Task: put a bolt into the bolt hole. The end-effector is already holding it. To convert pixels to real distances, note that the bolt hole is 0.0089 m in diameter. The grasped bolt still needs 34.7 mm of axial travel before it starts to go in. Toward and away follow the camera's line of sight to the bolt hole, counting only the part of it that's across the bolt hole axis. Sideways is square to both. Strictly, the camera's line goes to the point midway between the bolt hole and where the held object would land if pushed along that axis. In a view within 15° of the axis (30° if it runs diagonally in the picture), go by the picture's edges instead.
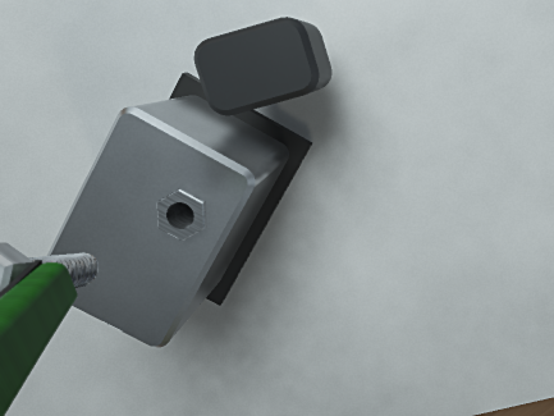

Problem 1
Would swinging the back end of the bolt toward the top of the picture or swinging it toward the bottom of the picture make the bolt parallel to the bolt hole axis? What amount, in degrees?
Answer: Down, 18°

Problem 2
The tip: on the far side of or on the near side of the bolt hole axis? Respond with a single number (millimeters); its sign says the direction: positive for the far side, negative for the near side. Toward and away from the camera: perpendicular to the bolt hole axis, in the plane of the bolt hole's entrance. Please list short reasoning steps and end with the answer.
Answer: Tip at (83, 269), bolt hole at (180, 215)
Gap along the axis ≈ 34.7 mm
Pushed straight in, it lands at (162, 217)
Its miss has a component of 14.9 px to the far side
Scale that way ≈ 2.98 px/mm
Offset = 14.9 / 2.98 = 5.0 mm
Final answer: +5.0
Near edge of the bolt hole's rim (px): (191, 208)
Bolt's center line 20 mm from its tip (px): (10, 279)
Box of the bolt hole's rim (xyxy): [166, 202, 194, 228]
